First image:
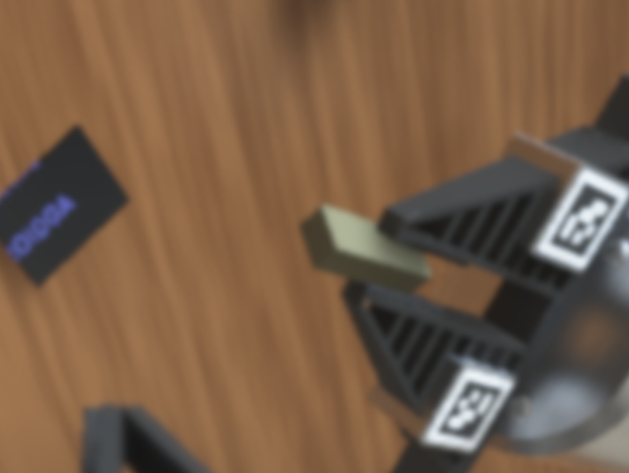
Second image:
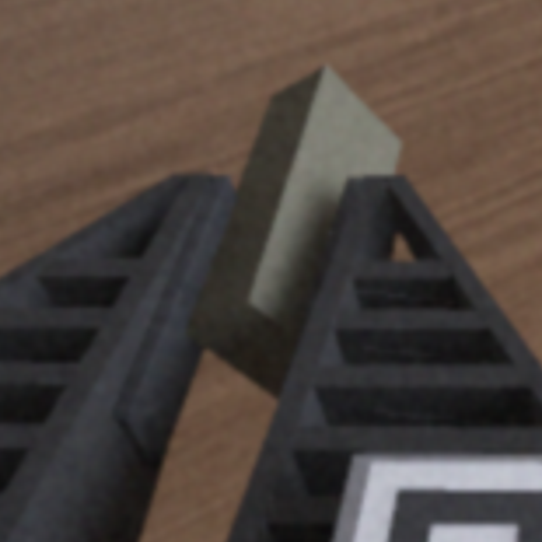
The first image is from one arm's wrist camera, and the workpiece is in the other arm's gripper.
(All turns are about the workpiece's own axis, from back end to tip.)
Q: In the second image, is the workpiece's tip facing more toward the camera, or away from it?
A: away
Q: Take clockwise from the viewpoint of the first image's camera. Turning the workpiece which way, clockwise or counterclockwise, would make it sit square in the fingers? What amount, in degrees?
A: 30° counterclockwise
